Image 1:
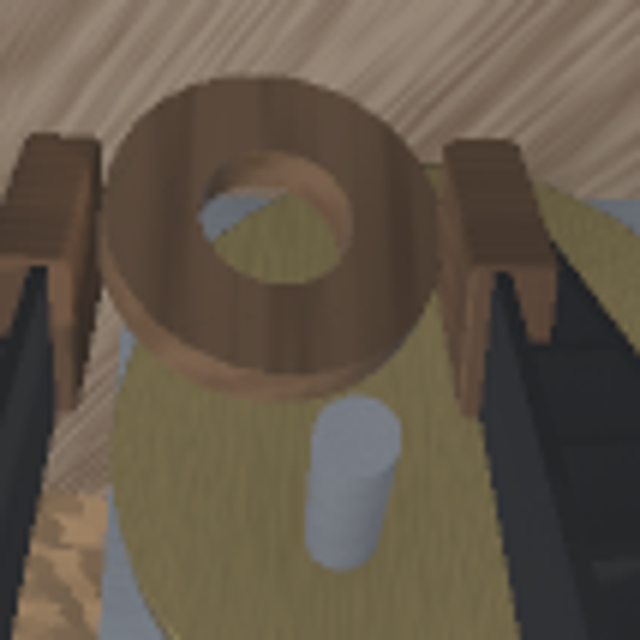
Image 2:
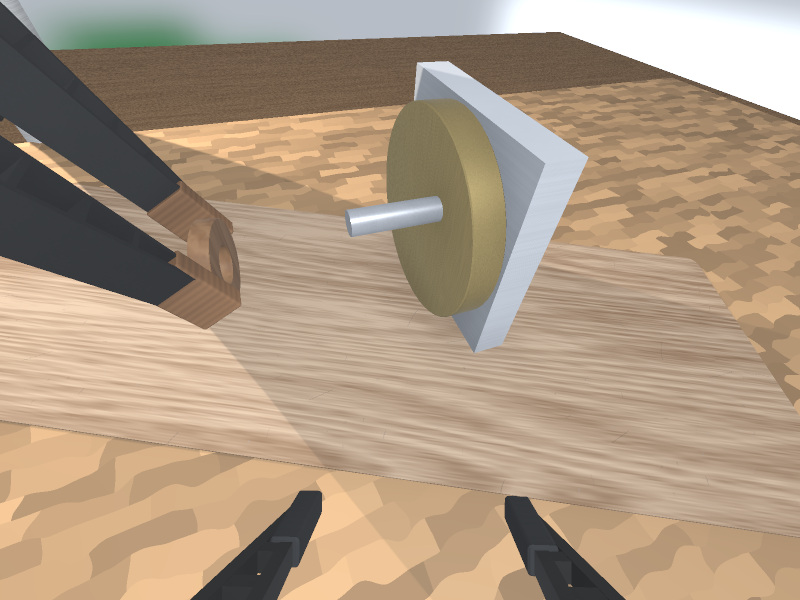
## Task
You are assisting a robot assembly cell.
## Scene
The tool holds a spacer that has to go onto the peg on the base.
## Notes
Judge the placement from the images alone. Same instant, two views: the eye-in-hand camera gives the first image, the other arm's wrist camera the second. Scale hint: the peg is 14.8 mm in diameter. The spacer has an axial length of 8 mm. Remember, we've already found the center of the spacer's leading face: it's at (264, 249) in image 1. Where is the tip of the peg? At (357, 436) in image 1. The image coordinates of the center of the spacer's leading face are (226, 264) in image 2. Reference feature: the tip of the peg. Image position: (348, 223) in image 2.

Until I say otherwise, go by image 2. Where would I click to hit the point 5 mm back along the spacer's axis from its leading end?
(215, 265)
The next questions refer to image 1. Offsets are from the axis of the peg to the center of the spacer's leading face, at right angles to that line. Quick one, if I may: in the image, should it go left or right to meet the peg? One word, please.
right
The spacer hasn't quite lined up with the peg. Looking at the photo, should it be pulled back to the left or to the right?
It should be pulled back to the right.
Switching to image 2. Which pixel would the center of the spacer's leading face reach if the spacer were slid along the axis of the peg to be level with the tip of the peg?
(356, 241)
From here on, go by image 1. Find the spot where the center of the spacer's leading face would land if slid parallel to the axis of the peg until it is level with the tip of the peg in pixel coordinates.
(263, 434)
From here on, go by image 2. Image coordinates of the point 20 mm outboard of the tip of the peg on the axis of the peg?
(311, 229)
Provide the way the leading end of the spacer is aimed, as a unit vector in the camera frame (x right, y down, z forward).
[0.98, -0.10, 0.15]
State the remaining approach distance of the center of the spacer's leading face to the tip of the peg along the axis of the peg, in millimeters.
63.0 mm
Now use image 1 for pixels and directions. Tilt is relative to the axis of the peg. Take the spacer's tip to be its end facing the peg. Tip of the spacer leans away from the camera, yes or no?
No
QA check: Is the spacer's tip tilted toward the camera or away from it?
The tip is tilted 2° toward the camera.
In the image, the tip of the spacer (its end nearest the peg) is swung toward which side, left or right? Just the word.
left
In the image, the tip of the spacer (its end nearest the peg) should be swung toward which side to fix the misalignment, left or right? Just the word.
right
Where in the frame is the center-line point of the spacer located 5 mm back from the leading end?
(271, 229)
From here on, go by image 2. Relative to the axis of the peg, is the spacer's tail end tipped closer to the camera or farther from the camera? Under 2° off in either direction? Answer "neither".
Farther
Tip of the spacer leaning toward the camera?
Yes
